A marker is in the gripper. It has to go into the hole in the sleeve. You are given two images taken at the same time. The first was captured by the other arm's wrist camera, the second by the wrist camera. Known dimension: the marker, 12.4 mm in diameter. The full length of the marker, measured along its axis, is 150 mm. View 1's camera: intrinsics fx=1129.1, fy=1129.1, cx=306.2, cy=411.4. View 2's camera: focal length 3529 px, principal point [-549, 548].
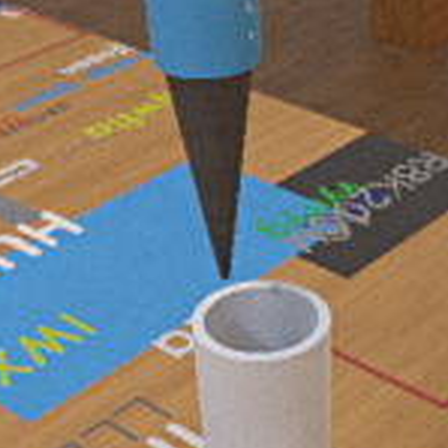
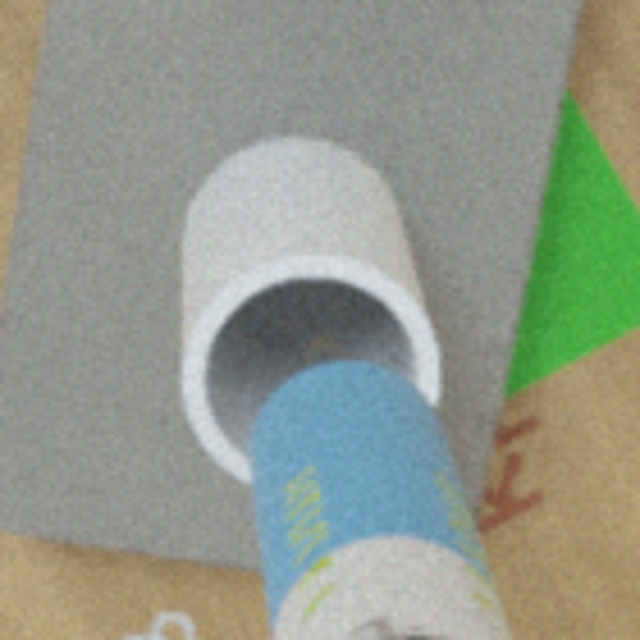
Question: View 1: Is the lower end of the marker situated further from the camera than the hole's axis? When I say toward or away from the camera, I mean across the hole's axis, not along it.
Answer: no
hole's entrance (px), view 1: [261, 318]
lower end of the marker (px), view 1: [225, 277]
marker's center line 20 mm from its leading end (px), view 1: [213, 134]
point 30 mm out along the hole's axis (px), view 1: [249, 110]
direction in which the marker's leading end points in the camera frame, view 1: [0.02, 0.78, 0.63]
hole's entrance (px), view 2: [310, 377]
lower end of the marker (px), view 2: [321, 344]
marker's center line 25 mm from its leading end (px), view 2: [342, 435]
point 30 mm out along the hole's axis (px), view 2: [325, 489]
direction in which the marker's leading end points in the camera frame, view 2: [0.18, -0.30, 0.94]
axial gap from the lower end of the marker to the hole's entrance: 7.3 mm
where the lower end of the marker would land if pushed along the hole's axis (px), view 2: [317, 320]
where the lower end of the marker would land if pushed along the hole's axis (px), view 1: [228, 323]
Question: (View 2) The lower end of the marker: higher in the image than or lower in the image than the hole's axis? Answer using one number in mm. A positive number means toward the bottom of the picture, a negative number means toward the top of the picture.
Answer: -4.4
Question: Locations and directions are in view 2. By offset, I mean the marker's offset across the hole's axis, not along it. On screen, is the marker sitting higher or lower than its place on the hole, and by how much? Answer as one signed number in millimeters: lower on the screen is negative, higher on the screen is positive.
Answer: +4.4 mm
